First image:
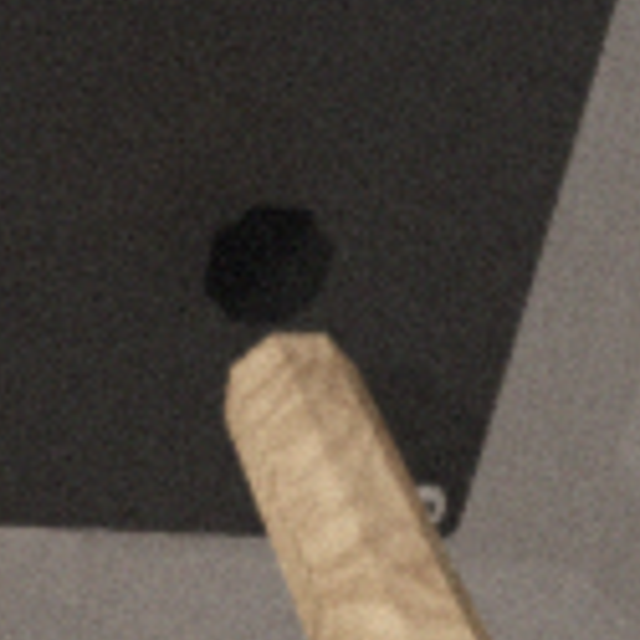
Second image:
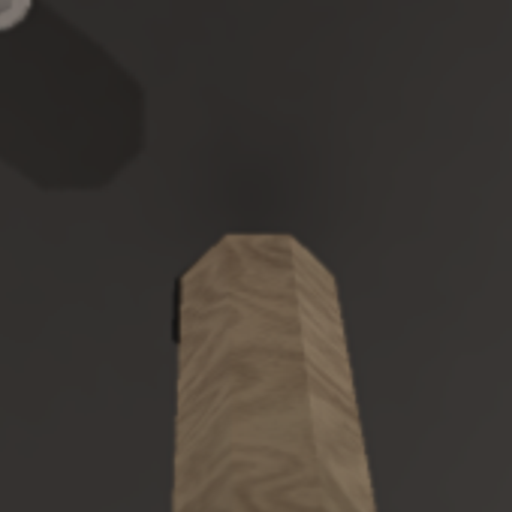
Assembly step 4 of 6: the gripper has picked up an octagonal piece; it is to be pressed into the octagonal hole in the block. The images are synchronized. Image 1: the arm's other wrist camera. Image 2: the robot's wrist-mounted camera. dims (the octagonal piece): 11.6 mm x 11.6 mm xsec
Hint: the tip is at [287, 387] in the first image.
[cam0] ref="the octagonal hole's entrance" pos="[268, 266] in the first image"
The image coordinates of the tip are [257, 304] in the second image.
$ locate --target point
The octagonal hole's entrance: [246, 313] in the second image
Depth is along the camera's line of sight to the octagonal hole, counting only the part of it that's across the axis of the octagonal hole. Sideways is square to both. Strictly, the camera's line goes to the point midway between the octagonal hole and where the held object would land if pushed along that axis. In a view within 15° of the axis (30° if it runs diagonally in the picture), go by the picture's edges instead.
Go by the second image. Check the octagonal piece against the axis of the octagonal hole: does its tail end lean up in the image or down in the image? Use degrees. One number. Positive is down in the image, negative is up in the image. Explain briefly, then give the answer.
Tip at [257, 304]
30 mm back along its center line: [265, 414]
If it were straight, that would be at [265, 414]
The difference has a component of 0.0 px down in the image
At about 14.4 px/mm, that's 0.0 / 14.4 = 0.0 mm
Its tail end leans asin(0.0 / 30) = 0° that way
=> 0
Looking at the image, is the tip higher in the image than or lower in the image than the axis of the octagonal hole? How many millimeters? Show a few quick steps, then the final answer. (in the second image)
Tip at [257, 304], octagonal hole at [246, 313]
Gap along the axis ≈ 16.1 mm
Pushed straight in, it lands at [254, 257]
Its miss has a component of 56.4 px up in the image
Scale that way ≈ 11.74 px/mm
Offset = 56.4 / 11.74 = 4.8 mm
=> Higher, 4.8 mm
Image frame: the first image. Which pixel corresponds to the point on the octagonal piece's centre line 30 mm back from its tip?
[362, 559]
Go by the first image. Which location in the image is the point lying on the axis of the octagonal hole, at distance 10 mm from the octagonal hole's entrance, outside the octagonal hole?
[289, 310]
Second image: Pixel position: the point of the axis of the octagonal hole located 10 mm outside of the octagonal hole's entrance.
[248, 344]
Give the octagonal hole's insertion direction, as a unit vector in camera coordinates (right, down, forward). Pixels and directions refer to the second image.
[0.00, -0.20, 0.98]
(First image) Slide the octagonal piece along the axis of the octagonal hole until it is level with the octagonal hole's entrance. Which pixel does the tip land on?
[255, 312]
